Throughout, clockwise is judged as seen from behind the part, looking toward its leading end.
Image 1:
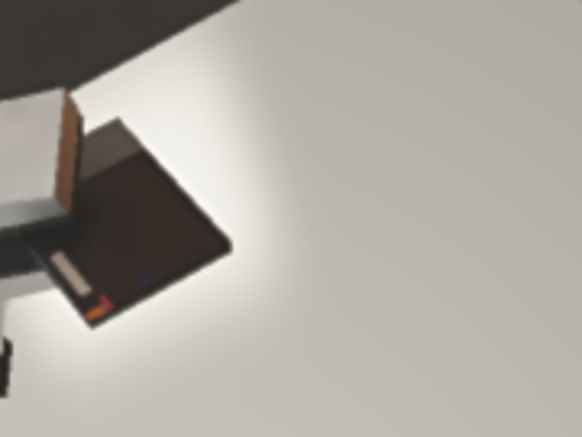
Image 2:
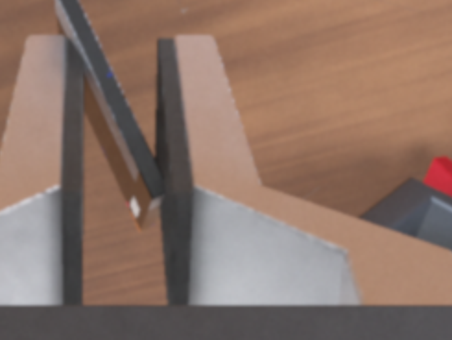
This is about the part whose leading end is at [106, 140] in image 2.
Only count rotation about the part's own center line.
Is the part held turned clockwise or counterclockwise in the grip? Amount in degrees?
counterclockwise, 25°
